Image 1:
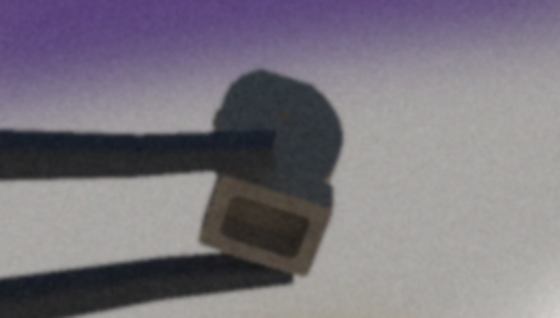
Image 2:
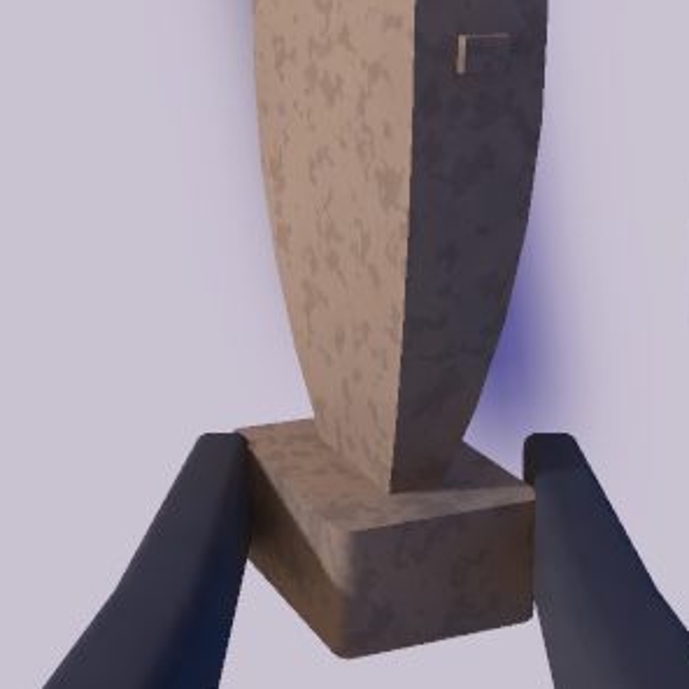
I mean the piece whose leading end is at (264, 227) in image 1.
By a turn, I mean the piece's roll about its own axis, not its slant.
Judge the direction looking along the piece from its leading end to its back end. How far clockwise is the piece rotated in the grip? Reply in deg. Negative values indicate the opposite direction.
25
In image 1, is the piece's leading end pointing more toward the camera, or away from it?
Toward
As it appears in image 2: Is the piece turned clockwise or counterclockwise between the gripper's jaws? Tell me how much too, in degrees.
Counterclockwise, 25 degrees
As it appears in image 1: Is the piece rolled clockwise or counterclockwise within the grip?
Clockwise
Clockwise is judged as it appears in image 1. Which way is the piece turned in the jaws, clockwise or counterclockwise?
Clockwise
